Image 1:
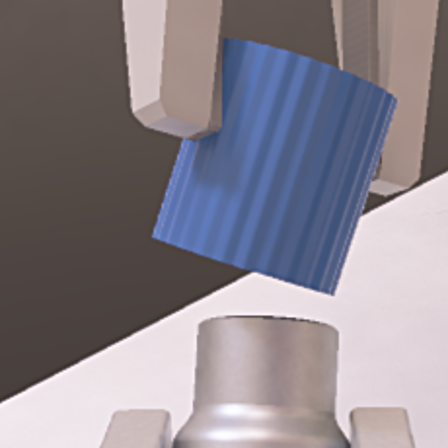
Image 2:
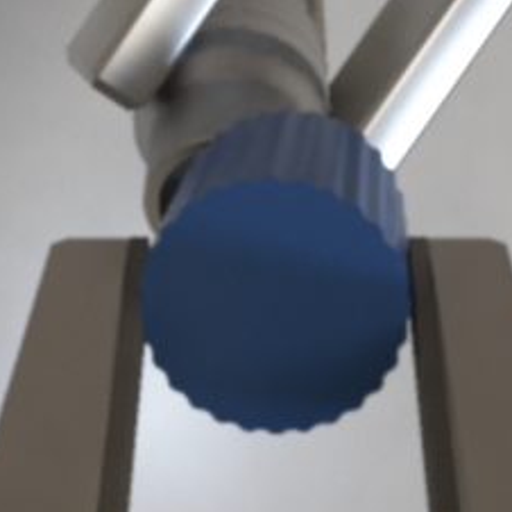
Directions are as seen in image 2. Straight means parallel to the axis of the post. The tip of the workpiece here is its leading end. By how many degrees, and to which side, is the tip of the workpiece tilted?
4° to the right

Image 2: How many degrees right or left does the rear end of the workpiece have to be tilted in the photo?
4° right.

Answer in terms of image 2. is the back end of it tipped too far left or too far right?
left

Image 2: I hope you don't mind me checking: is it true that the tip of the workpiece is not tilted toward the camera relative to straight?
Yes

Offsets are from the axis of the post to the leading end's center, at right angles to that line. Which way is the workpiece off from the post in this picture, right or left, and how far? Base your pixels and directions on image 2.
Right, 6 mm

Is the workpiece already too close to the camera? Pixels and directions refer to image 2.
Yes

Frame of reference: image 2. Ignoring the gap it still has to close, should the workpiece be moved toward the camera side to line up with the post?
No
